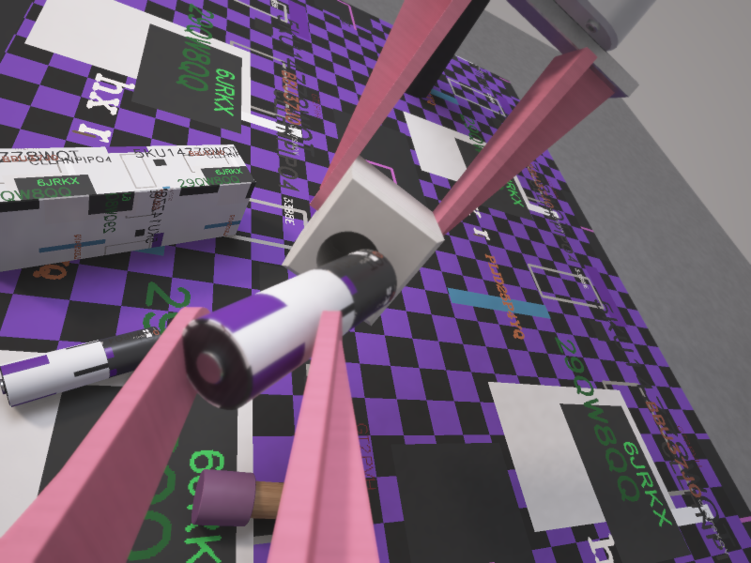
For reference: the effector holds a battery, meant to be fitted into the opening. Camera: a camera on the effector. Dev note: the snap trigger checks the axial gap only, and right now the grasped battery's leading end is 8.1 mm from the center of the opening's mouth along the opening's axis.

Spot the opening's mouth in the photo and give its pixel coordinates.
(348, 262)

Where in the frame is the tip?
(369, 278)

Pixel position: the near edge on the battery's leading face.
(373, 249)

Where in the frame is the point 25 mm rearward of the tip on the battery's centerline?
(329, 301)

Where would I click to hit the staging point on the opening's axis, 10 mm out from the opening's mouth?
(346, 272)

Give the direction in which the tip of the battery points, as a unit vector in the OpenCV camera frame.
[0.46, -0.27, 0.85]

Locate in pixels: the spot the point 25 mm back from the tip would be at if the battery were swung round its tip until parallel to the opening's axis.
(367, 311)

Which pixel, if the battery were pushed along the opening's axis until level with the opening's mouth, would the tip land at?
(370, 270)

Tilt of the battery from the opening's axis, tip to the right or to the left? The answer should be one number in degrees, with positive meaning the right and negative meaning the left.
+27

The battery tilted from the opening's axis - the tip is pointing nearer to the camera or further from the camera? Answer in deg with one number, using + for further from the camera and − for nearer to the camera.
+1

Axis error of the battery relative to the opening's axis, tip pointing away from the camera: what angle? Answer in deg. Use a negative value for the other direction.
+1

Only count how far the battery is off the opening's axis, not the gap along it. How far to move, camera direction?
2.0 mm toward the camera.

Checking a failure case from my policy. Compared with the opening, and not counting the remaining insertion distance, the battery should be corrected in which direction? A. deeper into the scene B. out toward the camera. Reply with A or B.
B
